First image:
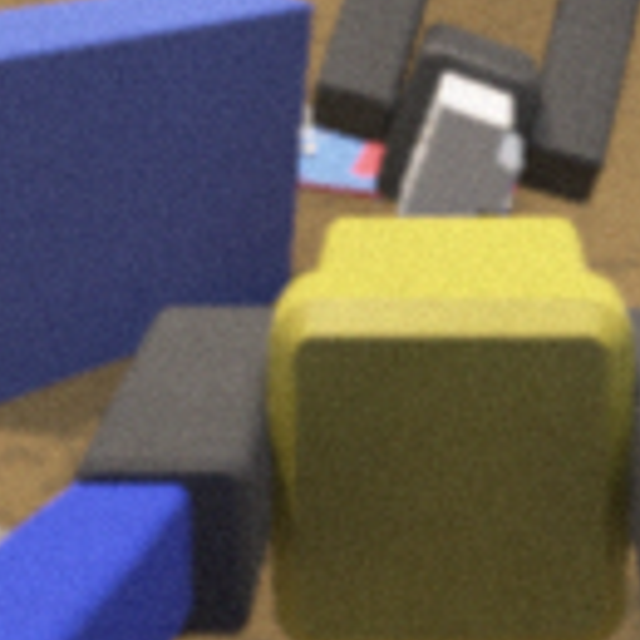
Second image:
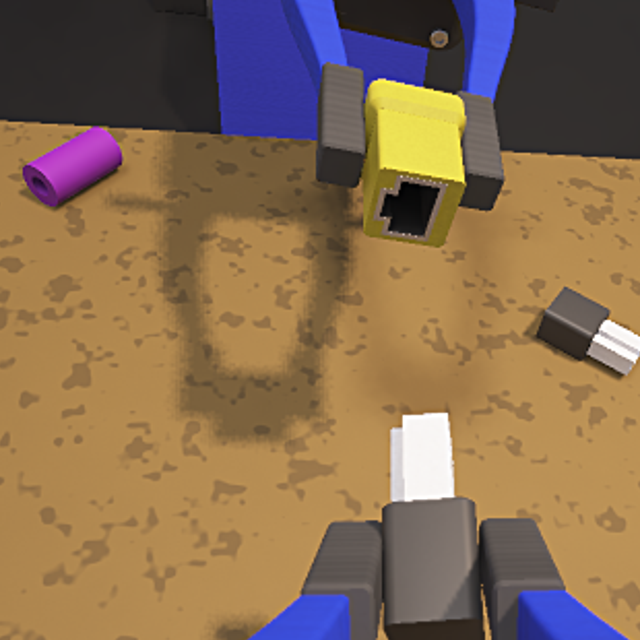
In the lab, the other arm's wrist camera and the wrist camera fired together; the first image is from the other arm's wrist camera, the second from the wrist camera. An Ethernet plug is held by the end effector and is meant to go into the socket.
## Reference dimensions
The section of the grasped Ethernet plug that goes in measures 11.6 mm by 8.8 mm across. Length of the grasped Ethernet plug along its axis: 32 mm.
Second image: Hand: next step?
Twist the Ethernet plug 20° clockwise, as seen from its rear end. Then slide it straight in.
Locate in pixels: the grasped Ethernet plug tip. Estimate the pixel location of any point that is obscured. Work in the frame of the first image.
(453,172)
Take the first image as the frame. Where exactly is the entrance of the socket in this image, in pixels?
(452,343)
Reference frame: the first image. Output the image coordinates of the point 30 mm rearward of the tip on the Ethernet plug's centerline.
(459,112)
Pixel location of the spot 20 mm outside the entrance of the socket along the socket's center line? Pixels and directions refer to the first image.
(452,260)
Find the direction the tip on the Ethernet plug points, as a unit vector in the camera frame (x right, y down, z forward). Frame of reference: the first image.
[0.02, 0.20, -0.98]
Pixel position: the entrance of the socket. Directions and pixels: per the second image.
(413,210)
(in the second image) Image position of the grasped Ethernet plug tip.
(428,433)
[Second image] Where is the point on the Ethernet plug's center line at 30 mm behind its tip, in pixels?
(436,624)
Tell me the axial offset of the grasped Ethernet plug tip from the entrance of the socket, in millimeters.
49.0 mm
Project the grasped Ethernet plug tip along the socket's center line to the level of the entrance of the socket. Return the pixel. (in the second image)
(413,209)
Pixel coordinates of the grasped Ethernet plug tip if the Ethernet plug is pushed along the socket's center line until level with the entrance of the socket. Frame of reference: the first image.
(452,341)
